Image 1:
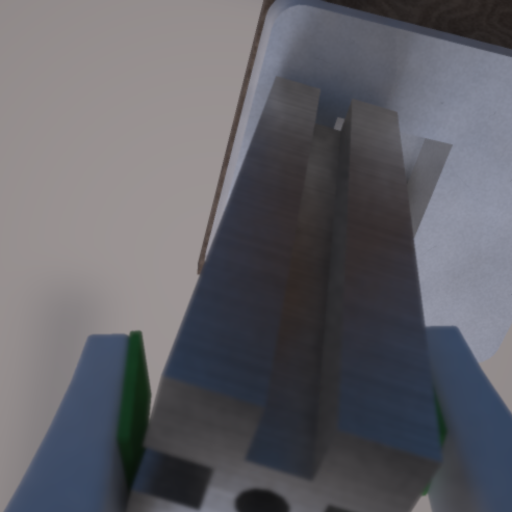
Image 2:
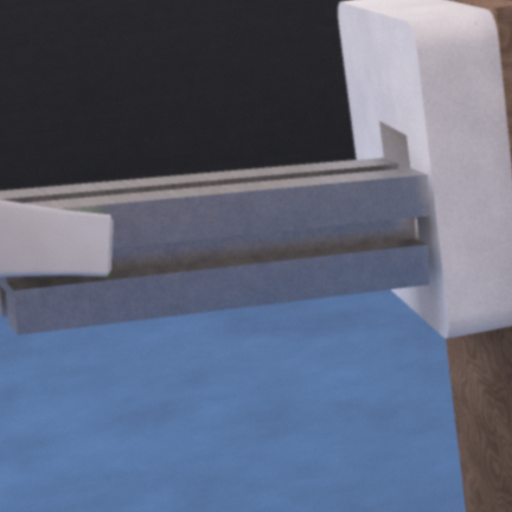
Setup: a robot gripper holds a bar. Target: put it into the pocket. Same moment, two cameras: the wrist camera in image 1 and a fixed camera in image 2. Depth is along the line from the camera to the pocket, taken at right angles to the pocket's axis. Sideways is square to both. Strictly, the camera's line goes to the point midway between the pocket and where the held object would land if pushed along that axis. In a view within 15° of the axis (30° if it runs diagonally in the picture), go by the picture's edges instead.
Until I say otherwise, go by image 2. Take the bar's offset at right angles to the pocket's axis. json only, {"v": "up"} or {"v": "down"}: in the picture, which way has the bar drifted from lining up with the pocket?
{"v": "down"}
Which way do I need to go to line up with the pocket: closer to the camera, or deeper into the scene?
Deeper into the scene.
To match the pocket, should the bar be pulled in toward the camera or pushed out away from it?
Pushed out
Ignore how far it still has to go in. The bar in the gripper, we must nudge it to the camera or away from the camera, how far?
Away from the camera, 17 mm.
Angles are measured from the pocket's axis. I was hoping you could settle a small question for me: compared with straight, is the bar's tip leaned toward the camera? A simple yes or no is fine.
No
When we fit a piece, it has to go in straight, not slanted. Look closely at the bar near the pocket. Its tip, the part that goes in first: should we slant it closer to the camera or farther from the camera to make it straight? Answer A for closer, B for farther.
A
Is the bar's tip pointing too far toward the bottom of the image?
Yes
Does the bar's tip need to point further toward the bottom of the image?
No
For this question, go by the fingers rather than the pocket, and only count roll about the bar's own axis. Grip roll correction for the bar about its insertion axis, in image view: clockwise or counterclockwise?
counterclockwise
